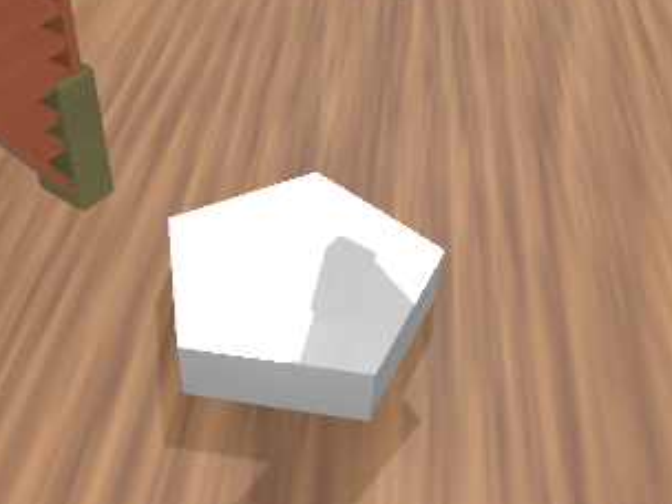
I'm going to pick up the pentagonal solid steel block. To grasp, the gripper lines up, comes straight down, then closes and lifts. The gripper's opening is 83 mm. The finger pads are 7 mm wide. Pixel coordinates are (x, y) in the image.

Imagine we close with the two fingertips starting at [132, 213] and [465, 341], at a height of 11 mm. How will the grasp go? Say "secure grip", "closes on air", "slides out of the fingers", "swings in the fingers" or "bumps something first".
secure grip
